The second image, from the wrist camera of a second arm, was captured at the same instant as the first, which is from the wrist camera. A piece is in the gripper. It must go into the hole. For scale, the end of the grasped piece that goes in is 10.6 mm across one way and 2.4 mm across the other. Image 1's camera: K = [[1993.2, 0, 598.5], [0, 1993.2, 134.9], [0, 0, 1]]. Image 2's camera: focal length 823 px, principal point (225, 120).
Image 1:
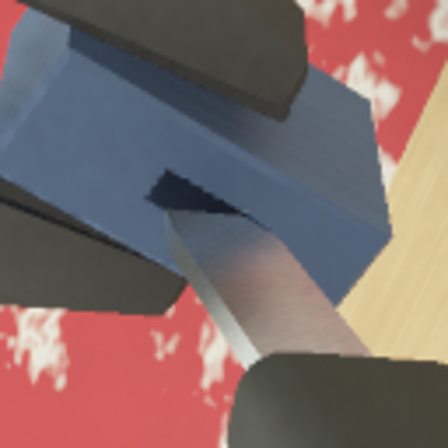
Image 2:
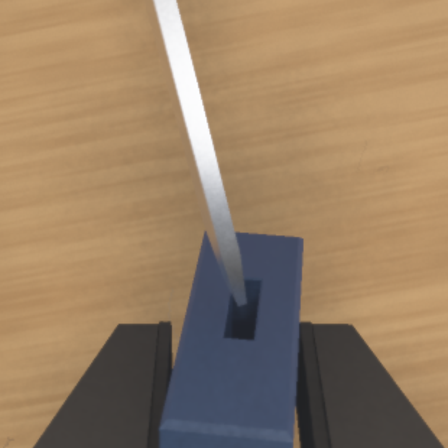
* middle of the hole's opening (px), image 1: (207, 214)
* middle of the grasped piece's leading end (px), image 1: (204, 218)
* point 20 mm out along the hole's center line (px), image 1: (207, 315)
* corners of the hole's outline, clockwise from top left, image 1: (167, 170), (269, 228), (246, 257), (144, 200)
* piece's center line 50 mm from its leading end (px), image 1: (355, 423)
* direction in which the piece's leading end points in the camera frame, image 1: [-0.41, -0.29, 0.87]
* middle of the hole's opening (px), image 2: (243, 306)
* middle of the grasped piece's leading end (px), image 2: (234, 290)
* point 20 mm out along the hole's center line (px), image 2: (247, 184)
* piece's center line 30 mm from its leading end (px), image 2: (180, 83)
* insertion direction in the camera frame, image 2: [-0.01, 0.88, 0.48]
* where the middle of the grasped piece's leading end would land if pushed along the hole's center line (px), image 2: (234, 311)
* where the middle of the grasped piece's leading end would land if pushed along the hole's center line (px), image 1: (204, 201)

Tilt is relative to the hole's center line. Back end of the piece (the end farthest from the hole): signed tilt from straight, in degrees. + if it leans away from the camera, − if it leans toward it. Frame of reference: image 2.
8°

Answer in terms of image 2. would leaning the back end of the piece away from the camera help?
no

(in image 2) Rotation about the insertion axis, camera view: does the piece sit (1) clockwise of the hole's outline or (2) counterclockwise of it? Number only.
2

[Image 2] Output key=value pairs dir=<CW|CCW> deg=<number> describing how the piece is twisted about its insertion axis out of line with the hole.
dir=CCW deg=22

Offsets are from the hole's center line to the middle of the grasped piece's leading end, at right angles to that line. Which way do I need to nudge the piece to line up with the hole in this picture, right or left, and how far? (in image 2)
Right, 1.2 mm

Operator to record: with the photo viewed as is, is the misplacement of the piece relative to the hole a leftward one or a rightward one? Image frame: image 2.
Leftward

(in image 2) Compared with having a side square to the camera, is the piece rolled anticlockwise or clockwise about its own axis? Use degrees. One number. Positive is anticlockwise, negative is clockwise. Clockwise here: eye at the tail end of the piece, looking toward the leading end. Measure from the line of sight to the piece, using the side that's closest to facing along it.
7

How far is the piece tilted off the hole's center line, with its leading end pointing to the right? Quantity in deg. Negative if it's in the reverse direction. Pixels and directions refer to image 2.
14

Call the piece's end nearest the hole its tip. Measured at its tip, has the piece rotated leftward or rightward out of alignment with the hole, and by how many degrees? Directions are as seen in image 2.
Rightward, 14°

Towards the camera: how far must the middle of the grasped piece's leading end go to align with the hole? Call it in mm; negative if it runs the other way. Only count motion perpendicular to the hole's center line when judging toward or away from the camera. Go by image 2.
-1.0
